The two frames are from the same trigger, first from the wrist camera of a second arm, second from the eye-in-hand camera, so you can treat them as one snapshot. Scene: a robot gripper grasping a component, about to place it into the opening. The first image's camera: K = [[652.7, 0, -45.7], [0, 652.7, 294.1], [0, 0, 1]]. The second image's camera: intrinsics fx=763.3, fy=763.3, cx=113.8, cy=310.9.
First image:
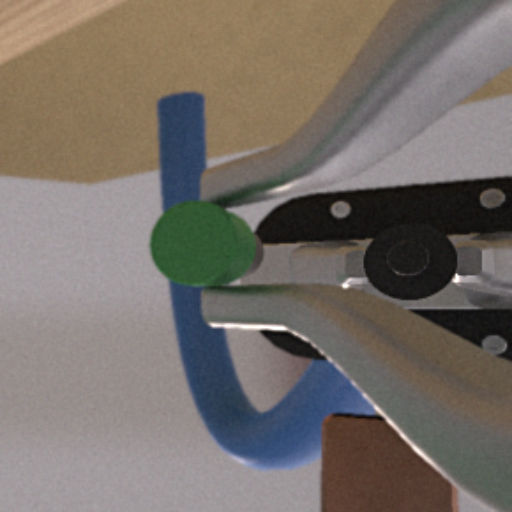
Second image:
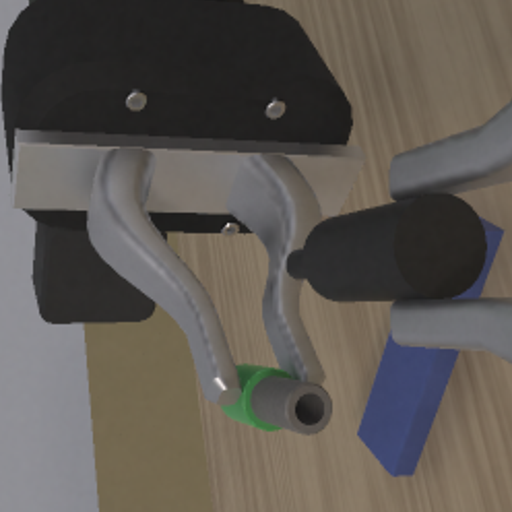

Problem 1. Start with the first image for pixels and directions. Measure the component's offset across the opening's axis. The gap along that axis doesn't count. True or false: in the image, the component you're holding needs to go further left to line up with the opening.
True

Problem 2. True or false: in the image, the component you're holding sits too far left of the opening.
False

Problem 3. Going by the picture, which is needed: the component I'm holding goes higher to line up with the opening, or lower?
higher

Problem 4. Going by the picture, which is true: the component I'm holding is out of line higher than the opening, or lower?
lower

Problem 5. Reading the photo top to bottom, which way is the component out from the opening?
Toward the bottom
